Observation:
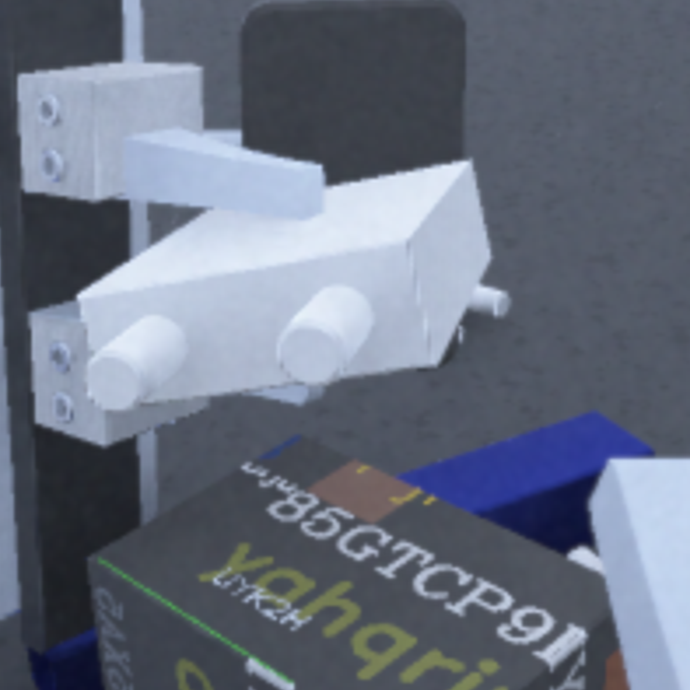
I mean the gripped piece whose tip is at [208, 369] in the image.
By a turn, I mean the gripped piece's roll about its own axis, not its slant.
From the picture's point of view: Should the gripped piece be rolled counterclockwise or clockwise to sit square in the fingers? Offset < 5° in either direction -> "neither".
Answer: Clockwise
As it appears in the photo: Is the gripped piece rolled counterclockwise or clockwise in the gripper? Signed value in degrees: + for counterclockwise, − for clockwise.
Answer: 13
